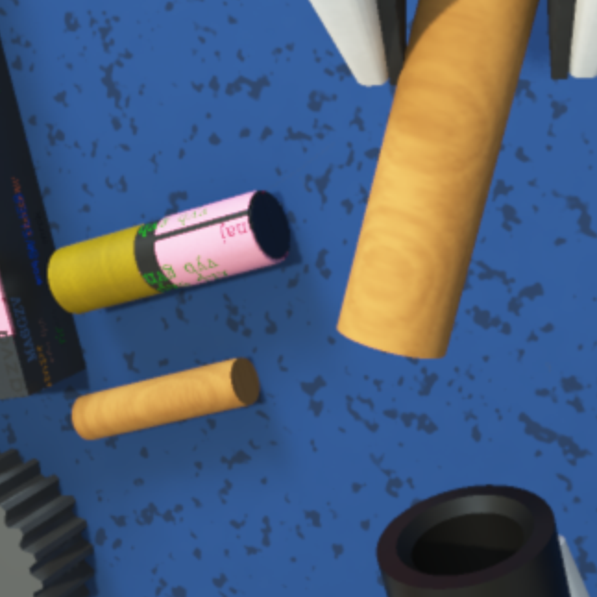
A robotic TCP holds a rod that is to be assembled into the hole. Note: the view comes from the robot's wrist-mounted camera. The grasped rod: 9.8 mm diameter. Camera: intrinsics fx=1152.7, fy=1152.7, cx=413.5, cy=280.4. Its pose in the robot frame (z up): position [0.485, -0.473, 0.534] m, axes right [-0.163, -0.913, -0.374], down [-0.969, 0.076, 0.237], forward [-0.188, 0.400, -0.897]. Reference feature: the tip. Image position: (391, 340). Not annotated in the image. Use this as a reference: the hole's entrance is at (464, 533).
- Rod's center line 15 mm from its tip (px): (434, 174)
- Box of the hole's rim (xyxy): [408, 501, 521, 567]
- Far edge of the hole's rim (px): (457, 504)
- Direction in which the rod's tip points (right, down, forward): [-0.25, 0.96, 0.15]
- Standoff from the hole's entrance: 19.0 mm
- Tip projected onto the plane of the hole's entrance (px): (437, 524)

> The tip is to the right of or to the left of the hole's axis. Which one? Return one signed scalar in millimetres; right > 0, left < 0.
-2.2

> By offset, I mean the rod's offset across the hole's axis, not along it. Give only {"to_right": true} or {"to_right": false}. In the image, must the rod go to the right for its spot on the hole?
{"to_right": true}

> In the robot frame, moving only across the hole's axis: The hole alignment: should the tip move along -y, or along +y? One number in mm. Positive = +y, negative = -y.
-3.1

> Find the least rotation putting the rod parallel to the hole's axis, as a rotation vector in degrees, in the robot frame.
[-3, -19, 21]

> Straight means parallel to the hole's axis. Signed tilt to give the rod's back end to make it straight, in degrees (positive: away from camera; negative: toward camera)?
-8°

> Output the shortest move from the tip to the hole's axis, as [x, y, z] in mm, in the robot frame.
[-0.2, -3.1, 1.3]

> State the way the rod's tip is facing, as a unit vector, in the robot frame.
[-0.92, 0.36, 0.18]

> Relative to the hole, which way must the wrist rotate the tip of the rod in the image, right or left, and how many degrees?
Right, 28 degrees

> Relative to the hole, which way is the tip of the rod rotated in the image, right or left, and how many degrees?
Left, 28 degrees
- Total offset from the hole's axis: 3.4 mm
